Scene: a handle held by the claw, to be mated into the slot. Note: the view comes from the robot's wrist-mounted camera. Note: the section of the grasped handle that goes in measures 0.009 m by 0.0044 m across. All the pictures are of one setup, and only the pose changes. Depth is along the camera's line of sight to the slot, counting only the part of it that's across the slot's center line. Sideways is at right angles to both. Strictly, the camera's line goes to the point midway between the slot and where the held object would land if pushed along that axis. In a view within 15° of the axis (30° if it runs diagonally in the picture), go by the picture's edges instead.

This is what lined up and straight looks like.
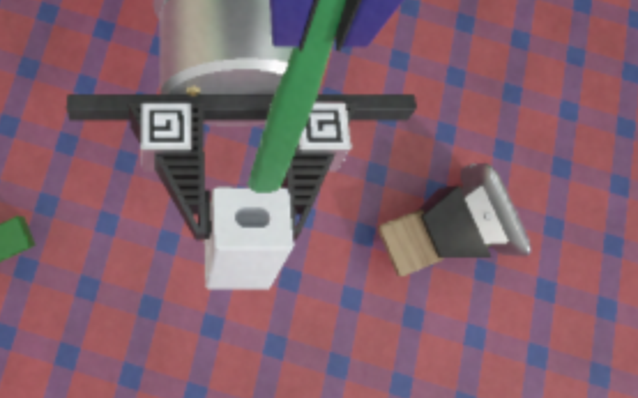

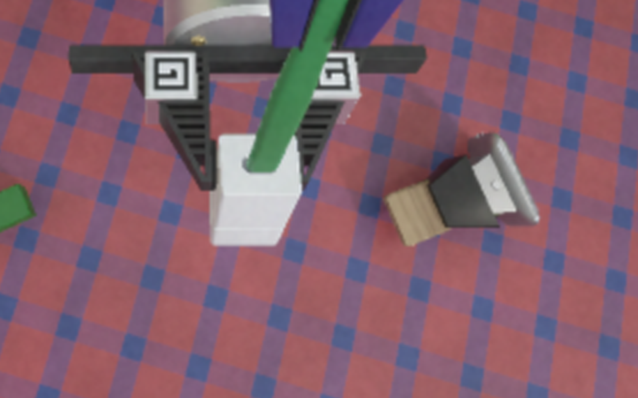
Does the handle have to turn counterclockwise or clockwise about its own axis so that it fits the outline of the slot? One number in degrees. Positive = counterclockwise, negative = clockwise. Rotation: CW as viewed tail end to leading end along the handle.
-0.9
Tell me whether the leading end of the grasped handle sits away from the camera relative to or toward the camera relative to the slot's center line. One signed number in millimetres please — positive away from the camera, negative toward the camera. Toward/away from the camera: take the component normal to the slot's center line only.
-6.3
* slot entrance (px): (259, 163)

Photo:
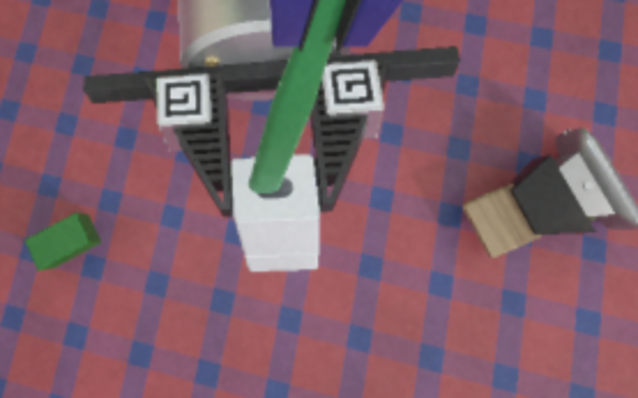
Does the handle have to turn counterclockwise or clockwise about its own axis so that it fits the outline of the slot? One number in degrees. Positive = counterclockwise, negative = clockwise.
-3.3
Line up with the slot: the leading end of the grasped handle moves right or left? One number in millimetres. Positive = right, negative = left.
3.2
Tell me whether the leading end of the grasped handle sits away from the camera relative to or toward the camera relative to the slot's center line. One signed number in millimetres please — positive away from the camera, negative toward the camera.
-2.3
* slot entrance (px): (274, 187)

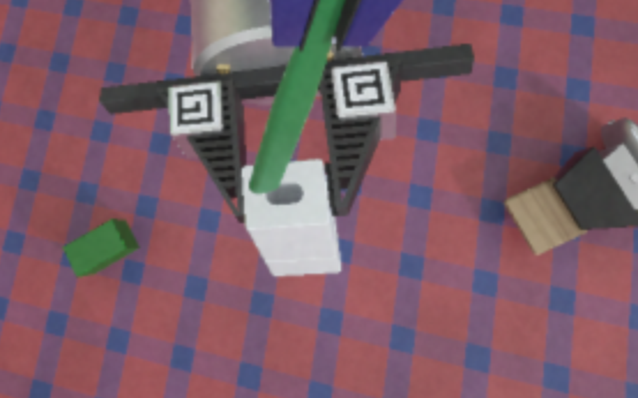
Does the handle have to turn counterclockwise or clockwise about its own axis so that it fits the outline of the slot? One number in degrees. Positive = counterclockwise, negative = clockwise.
-14.3
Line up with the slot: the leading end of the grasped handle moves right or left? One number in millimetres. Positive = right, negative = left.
5.2
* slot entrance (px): (284, 193)

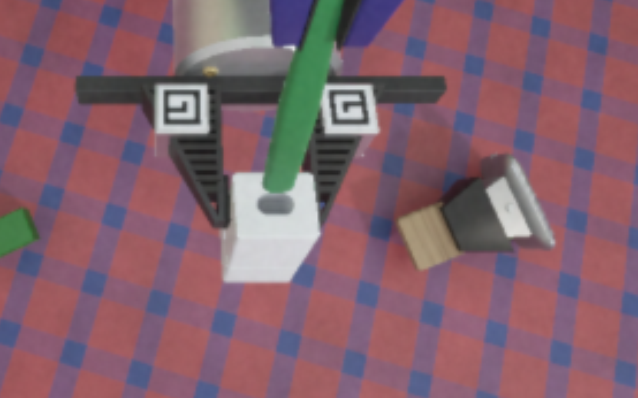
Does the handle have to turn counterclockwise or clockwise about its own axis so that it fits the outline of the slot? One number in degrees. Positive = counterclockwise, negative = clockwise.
0.0
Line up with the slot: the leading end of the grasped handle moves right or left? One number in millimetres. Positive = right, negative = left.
1.3
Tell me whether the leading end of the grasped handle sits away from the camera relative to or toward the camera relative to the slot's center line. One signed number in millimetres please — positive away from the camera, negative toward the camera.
0.7
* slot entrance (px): (275, 204)

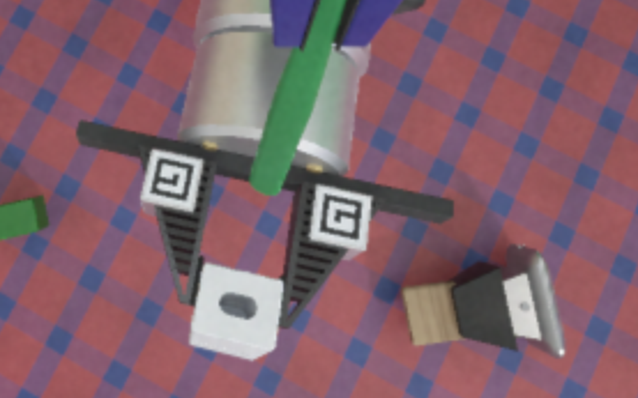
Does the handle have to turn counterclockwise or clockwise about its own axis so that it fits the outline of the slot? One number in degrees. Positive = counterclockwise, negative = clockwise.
13.4
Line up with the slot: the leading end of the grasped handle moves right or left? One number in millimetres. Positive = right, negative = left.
-6.7
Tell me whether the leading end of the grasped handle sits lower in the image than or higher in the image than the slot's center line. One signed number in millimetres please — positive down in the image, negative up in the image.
-28.4
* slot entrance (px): (238, 305)

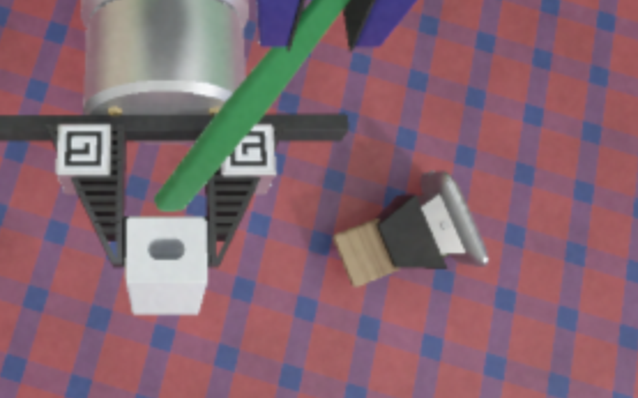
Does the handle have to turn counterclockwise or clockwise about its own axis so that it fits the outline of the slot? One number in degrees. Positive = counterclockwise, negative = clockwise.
0.0
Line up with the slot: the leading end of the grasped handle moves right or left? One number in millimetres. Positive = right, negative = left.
0.2
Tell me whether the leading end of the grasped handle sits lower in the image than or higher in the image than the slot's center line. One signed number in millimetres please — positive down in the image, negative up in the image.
-5.5
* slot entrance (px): (166, 249)

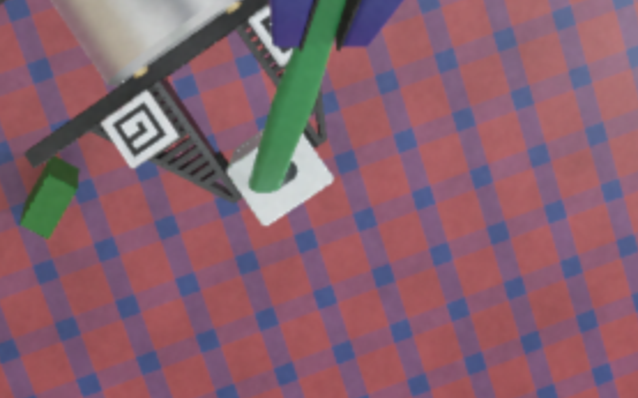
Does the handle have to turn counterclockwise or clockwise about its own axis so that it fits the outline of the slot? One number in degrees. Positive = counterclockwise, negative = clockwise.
32.7
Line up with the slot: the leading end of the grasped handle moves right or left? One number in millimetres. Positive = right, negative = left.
4.7
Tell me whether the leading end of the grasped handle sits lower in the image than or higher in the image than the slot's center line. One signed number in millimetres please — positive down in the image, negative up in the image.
3.8
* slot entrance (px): (279, 175)
